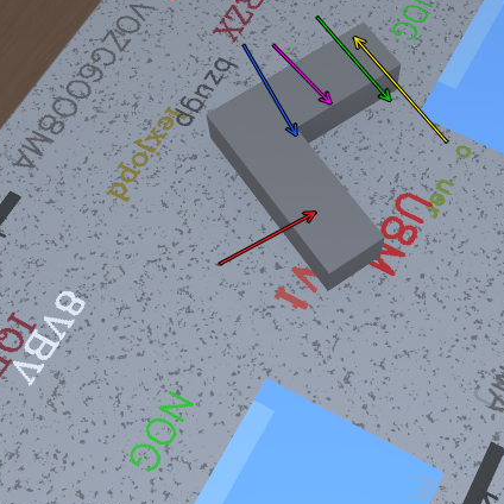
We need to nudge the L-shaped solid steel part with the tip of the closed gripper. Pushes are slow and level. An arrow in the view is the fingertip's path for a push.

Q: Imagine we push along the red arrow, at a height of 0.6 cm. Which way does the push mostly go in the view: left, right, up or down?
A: right

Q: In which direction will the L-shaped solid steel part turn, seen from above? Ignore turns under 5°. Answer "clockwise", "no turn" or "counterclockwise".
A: counterclockwise
